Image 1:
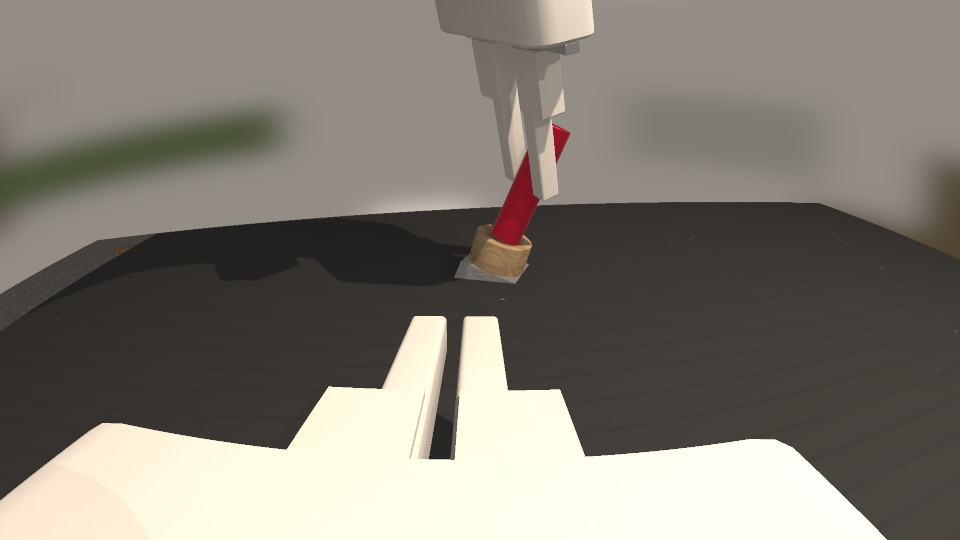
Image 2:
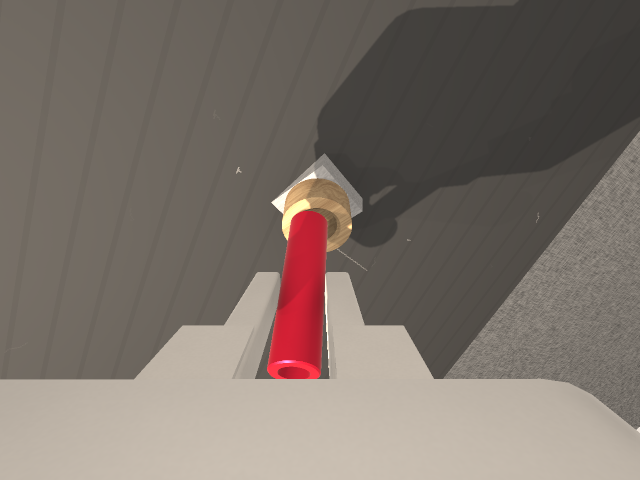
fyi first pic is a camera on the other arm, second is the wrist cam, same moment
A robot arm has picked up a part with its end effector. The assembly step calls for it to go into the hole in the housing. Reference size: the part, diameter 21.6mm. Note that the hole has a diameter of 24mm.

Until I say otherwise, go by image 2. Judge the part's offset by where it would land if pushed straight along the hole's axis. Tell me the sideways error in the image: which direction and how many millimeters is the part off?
Left, 5 mm
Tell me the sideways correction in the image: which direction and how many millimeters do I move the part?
Right, 5 mm
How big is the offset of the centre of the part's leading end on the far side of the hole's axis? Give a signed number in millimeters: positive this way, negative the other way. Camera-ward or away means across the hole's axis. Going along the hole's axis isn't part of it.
-3
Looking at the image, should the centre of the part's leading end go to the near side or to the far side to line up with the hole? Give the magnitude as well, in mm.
Far side, 3 mm
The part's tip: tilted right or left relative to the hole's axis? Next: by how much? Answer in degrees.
Right, 3°
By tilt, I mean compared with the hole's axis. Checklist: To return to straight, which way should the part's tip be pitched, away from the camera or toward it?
The tip should be pitched 7° away from the camera.
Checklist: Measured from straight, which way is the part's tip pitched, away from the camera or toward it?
The tip is pitched 7° toward the camera.
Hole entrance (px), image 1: (504, 236)
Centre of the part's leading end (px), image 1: (505, 237)
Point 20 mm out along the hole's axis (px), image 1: (512, 211)
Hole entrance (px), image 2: (317, 227)
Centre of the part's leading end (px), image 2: (309, 224)
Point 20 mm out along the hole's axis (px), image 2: (316, 250)
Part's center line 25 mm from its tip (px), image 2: (305, 257)
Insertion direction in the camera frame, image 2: [0.00, -0.64, 0.77]
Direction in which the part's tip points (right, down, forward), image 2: [0.05, -0.72, 0.69]
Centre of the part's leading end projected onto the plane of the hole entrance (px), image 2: (309, 223)
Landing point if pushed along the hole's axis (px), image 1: (504, 239)
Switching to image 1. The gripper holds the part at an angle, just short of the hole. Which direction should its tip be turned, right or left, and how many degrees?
Right, 7 degrees
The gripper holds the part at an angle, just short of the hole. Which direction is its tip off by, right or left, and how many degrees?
Left, 7 degrees
